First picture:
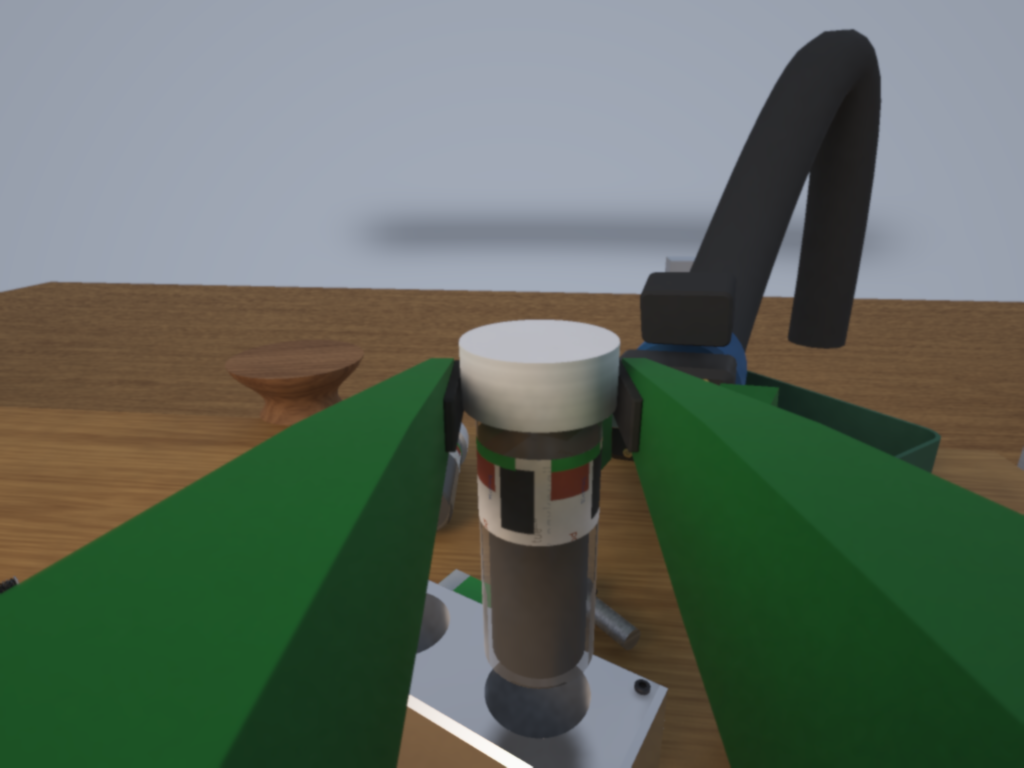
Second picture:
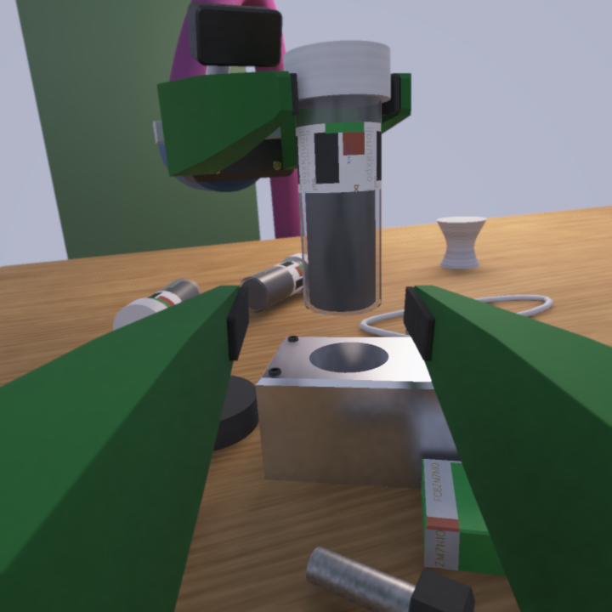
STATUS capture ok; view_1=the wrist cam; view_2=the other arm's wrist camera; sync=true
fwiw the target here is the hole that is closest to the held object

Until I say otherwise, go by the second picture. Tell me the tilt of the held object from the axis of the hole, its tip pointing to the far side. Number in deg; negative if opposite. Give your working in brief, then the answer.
If it were straight, the held object would be seen about 74° from end-on
It's seen about 74° from end-on
Its upper end leans 74 - 74 = 0°
=> 0
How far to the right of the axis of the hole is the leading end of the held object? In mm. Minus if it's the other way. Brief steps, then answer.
Tip at (342,305), hole at (348,356)
Gap along the axis ≈ 18.4 mm
Pushed straight in, it lands at (344,352)
Its miss has a component of 4.2 px left
Scale that way ≈ 2.74 px/mm
Offset = 4.2 / 2.74 = 1.5 mm
=> -1.5
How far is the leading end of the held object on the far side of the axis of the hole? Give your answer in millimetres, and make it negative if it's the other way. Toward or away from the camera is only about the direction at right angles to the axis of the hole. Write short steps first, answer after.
The second picture: tip at (342,305), hole at (348,356)
The first picture: tip at (538,647), hole at (537,690)
Let g be the gap along the axis, d the offset away from the second picture's camera, and s the offset to the right in the second picture
s ≈ -1.5 mm
In the second picture it looks 18.2 mm out along the axis: 0.92 g + 0.38 d = 18.2
In the first picture it looks 9.8 mm out along the axis: 0.68 g - 0.67 d + 0.29 s = 9.8
Solving: g = 18.4 mm, d = 3.4 mm
=> 3.4
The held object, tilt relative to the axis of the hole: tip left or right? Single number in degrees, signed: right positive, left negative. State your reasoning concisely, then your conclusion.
Tip at (342,305)
50 mm back along its center line: (339,159)
If it were straight, that would be at (337,159)
The difference has a component of 1.9 px right
At about 3.04 px/mm, that's 1.9 / 3.04 = 0.6 mm
Its upper end leans asin(0.6 / 50) = 1° that way, so its tip points left
=> -1
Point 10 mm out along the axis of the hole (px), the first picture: (537,661)
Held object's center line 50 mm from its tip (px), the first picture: (538,472)
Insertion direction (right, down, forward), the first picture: [0.00, 0.94, 0.34]
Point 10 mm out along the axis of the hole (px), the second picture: (347,330)
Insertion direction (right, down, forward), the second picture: [0.06, 0.96, 0.28]
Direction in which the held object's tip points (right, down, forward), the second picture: [0.04, 0.96, 0.28]
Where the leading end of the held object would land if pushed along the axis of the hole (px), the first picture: (537,701)
